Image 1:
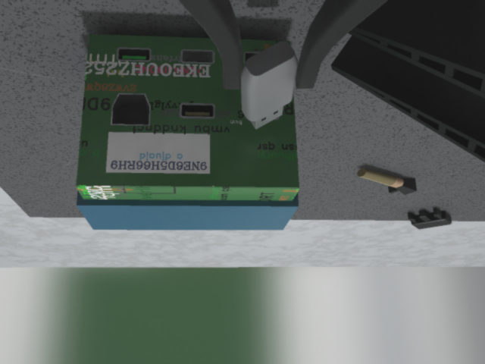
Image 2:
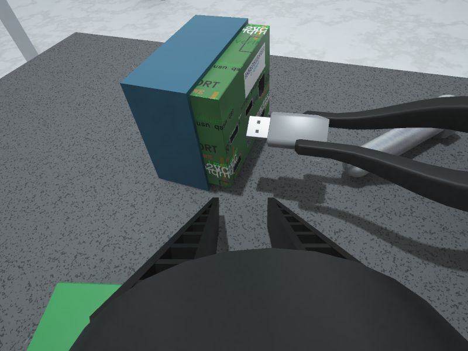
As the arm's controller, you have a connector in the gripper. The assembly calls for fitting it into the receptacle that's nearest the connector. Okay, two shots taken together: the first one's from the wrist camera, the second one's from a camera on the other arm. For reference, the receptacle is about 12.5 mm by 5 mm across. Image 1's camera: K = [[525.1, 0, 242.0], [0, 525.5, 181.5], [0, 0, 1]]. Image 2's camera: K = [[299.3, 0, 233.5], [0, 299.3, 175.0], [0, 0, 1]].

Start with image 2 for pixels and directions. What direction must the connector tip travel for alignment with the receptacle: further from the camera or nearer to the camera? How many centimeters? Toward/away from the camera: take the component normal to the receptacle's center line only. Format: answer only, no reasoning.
Further, 0.48 cm
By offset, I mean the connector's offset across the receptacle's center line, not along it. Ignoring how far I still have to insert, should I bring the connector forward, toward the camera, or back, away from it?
I should bring it back.
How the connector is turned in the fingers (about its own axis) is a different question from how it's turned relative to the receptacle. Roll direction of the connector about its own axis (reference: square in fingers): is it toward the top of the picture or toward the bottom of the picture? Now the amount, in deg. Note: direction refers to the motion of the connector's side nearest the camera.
Down, 29.6°
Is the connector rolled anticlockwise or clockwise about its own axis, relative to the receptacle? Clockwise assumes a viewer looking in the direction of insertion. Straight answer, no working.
Anticlockwise
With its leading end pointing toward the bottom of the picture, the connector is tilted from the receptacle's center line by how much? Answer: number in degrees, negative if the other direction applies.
5.1
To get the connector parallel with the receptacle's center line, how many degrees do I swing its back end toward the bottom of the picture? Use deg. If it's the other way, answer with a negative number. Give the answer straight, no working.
5.1
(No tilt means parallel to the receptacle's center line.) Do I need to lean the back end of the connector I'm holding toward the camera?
Yes.
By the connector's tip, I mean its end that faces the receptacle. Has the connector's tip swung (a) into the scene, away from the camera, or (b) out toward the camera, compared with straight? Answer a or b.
b
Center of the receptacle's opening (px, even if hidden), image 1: (262, 112)
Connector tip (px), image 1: (266, 117)
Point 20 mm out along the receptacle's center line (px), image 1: (269, 87)
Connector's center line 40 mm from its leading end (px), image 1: (269, 62)
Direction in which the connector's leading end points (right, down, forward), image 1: [0.01, 0.31, 0.95]
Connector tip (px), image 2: (248, 127)
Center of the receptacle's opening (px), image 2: (234, 133)
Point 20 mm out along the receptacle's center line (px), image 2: (267, 140)
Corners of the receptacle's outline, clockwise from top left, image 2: (237, 123), (238, 130), (230, 144), (229, 137)
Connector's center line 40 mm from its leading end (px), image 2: (322, 134)
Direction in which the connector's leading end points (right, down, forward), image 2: [-0.96, -0.13, 0.25]
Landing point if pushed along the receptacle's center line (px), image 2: (233, 124)
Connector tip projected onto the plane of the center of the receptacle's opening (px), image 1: (263, 128)
